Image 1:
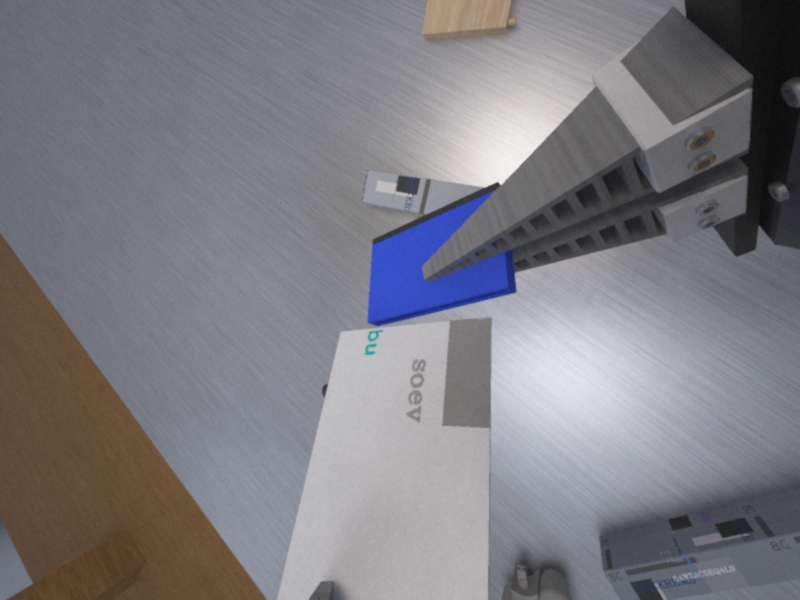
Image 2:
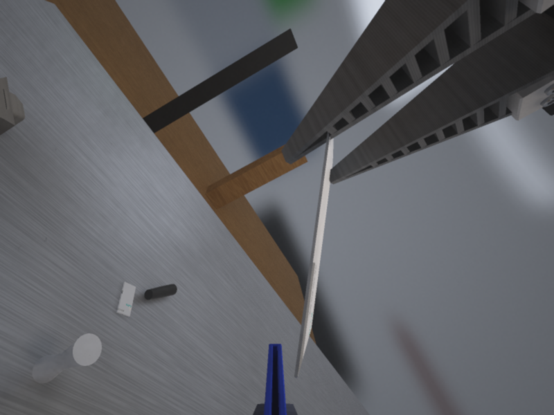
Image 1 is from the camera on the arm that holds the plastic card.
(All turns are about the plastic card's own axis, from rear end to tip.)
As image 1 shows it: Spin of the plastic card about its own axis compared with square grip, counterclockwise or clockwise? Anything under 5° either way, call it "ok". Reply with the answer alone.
Counterclockwise
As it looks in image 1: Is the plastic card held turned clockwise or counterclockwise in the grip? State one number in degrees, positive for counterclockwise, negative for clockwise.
28
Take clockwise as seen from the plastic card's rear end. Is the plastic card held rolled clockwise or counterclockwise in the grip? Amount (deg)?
Counterclockwise, 28°
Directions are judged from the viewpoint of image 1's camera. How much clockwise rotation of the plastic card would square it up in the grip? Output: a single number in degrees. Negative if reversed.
28
